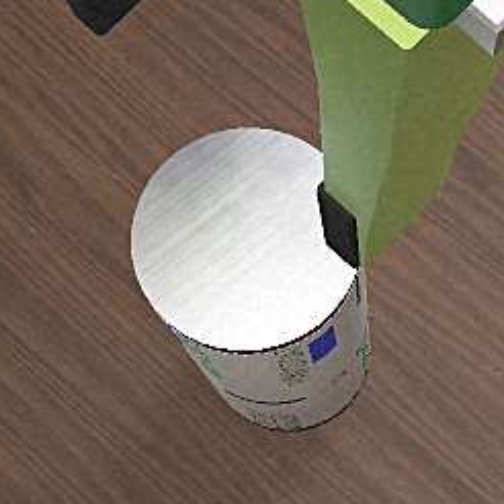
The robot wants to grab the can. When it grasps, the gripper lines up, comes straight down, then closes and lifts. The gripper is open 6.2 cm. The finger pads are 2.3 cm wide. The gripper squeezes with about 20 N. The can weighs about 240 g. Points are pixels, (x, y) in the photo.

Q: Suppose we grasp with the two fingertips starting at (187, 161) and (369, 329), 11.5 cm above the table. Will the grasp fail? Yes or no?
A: No
